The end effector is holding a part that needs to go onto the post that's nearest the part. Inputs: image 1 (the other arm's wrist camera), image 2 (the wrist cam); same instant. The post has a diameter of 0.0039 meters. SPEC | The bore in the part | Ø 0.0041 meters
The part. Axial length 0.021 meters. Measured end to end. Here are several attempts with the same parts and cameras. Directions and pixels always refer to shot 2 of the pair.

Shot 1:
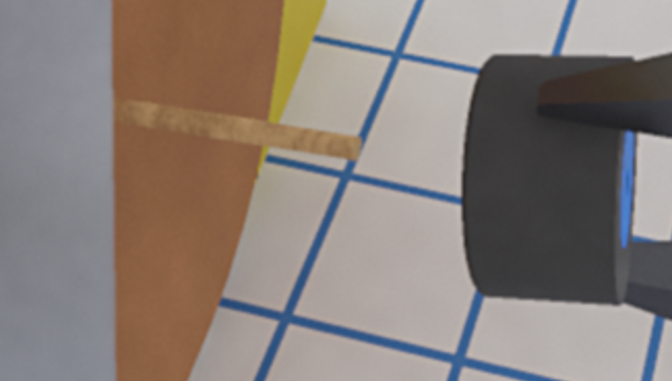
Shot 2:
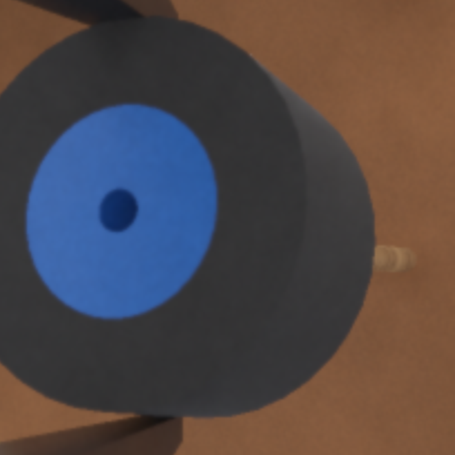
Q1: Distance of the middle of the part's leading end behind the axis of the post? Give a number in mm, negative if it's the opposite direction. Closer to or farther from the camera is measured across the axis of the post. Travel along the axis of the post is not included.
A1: 1
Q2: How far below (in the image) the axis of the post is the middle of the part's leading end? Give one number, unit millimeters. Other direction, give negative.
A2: 0
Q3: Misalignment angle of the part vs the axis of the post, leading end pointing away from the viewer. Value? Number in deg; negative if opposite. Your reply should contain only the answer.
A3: 2
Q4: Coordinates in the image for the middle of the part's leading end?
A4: [214, 248]
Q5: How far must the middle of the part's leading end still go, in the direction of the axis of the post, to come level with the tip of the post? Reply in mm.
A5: 21 mm

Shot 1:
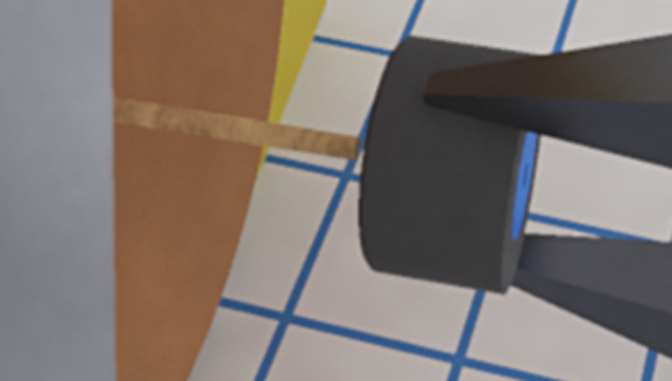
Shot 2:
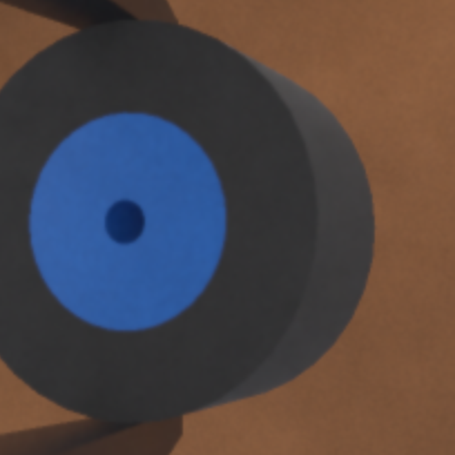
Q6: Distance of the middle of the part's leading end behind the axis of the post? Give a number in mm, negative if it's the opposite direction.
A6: 0
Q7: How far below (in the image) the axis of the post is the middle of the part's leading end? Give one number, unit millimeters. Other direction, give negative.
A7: 0
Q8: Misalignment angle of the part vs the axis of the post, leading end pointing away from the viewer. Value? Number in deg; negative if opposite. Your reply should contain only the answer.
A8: 0
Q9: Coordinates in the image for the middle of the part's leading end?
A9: [212, 232]
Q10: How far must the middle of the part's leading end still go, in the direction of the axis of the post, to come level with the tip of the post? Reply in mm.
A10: 5 mm
